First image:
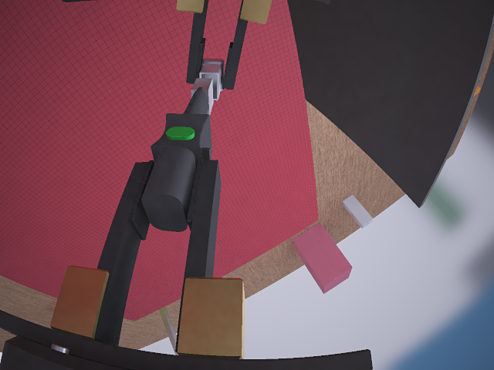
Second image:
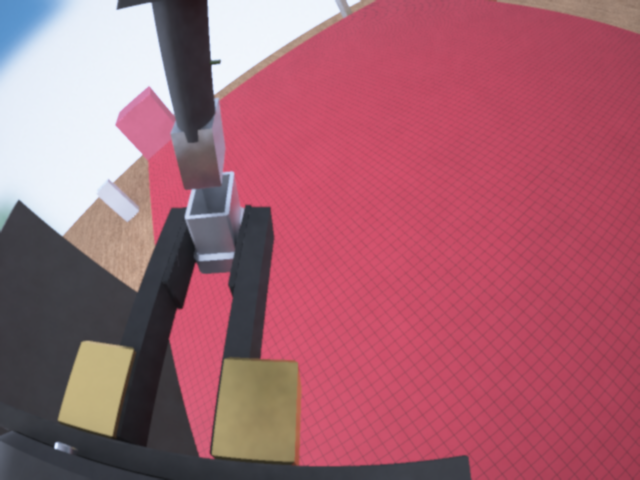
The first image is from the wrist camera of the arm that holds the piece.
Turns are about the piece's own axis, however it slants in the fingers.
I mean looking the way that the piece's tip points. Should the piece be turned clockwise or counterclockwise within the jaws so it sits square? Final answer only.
Counterclockwise
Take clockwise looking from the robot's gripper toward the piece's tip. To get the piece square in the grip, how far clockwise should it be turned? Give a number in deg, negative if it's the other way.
-4
